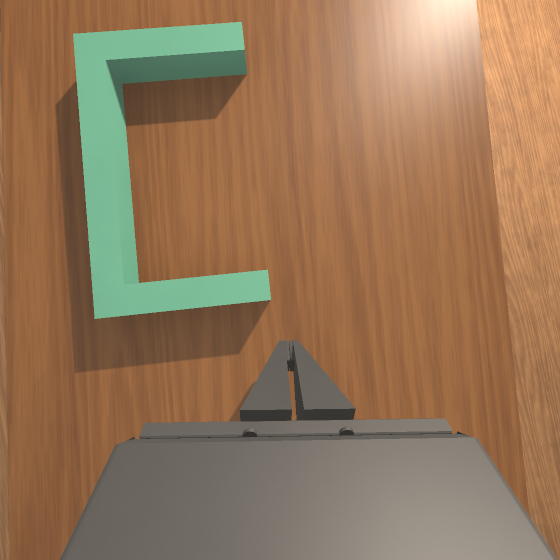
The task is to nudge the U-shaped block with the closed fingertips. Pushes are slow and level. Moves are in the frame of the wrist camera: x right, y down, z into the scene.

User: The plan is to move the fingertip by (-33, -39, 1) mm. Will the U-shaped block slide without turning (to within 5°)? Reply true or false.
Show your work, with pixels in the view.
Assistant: The push goes from (288, 345) to (229, 274).
In the view, it goes mostly up.
The center of mass is at (149, 174).
The push's line passes through the center of mass.
Pushing up, through the center of mass, slides it with almost no turn.
Answer: true
